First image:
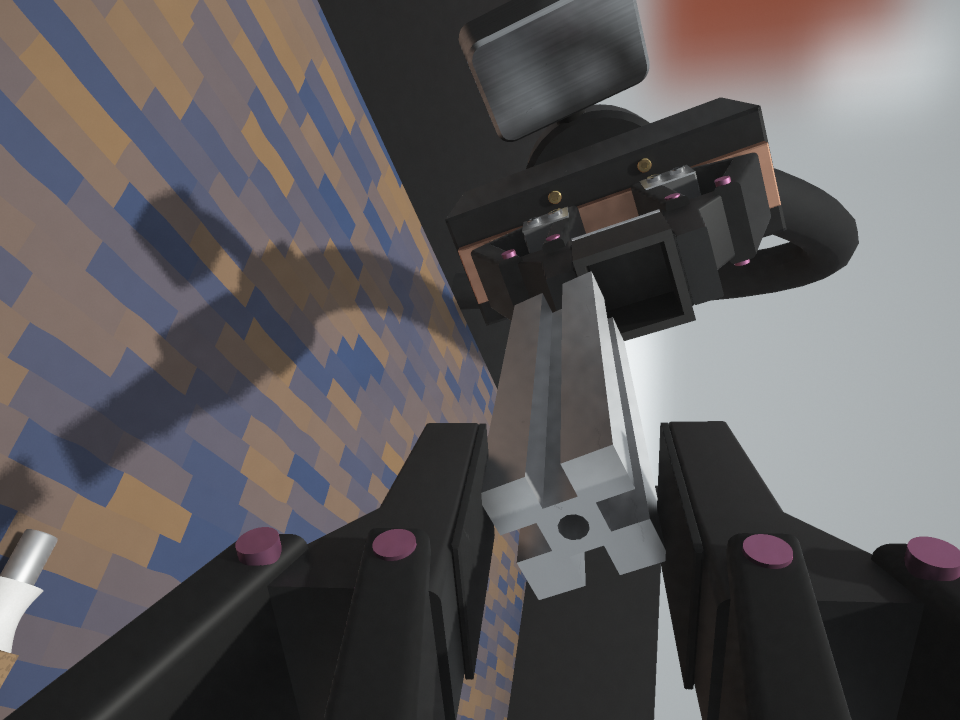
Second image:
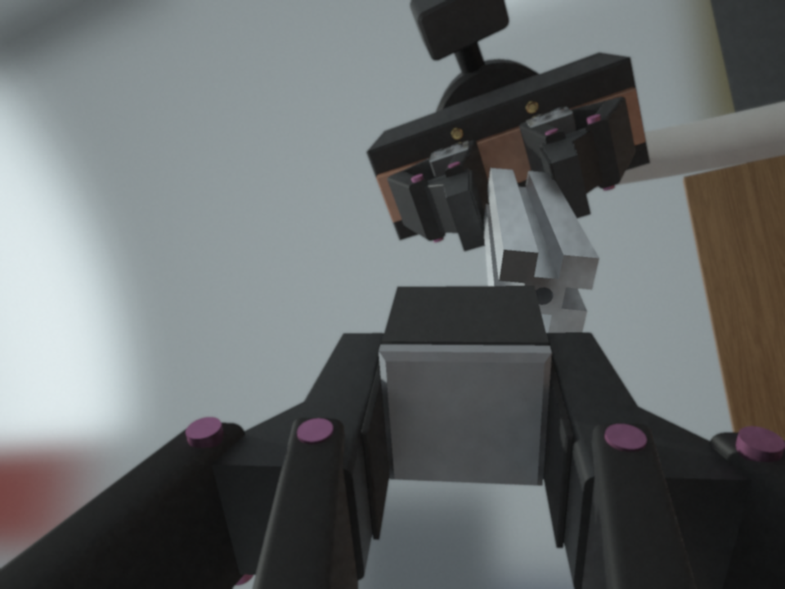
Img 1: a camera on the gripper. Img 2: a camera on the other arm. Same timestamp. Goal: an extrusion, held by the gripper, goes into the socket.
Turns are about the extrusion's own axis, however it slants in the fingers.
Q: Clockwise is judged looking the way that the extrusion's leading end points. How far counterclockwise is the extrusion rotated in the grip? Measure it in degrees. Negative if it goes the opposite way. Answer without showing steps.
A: +23
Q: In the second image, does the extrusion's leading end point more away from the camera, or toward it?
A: Toward
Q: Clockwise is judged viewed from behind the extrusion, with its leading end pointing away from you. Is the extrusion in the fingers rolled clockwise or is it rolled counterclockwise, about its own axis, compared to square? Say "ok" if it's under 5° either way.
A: Counterclockwise
